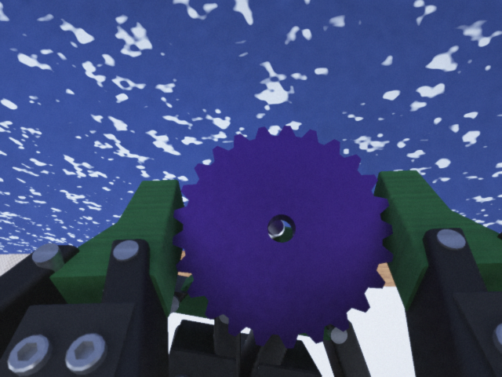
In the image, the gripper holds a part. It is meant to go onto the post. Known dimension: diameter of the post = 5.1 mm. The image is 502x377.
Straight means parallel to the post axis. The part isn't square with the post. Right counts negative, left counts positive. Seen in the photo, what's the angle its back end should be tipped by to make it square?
-9°
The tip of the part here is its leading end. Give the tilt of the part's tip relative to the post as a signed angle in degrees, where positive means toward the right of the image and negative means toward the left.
+9°
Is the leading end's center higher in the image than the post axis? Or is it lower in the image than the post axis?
lower
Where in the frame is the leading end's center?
(279, 232)
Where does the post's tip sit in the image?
(275, 226)
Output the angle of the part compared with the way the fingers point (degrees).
54
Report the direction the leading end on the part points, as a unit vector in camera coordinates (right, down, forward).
[0.04, 0.24, 0.97]
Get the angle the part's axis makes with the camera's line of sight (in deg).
7
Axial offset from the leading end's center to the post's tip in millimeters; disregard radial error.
Hard to tell when looking along the axis: probably 1 to 12 mm. A look from the side would help.
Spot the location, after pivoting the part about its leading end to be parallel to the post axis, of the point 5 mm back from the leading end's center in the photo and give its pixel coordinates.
(284, 230)
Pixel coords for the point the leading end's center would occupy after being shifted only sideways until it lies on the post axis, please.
(278, 224)
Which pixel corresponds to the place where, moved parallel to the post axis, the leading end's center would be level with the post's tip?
(276, 234)
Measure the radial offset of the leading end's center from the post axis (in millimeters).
2.1
